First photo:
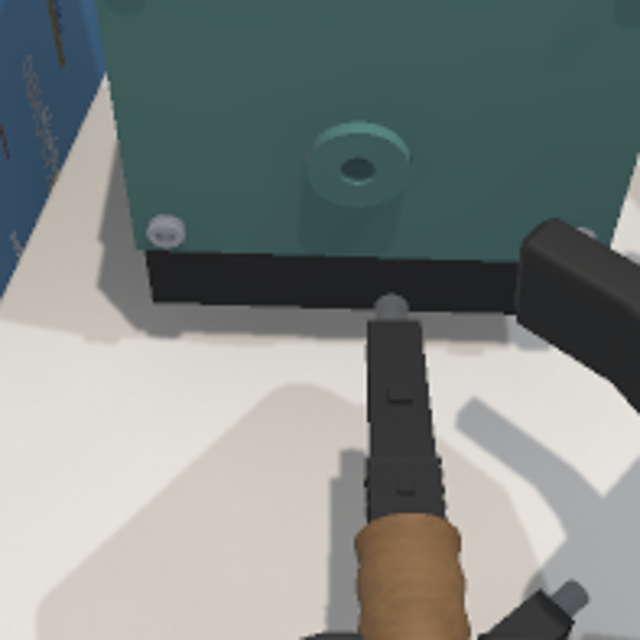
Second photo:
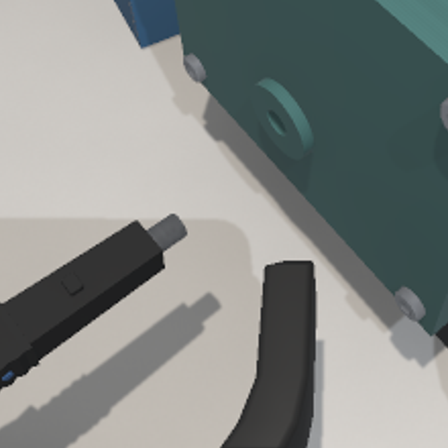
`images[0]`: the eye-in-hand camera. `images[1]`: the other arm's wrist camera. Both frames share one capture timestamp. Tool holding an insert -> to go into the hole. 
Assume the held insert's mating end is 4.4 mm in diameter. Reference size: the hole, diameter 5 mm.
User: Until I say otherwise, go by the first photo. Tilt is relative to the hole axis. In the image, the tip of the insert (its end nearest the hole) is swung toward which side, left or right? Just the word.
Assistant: left
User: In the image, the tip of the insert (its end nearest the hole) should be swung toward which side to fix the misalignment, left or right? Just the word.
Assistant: right
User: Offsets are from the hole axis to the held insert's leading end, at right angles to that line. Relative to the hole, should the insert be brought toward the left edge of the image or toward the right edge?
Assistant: It should be brought toward the left edge.
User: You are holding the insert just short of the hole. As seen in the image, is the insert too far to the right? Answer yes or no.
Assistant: Yes
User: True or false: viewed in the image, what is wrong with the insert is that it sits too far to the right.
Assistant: True
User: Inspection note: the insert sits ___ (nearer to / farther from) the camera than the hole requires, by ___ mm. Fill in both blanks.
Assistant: Farther from, 2 mm
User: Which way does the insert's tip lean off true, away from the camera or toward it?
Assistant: Away
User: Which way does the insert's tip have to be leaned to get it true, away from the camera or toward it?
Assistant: Toward
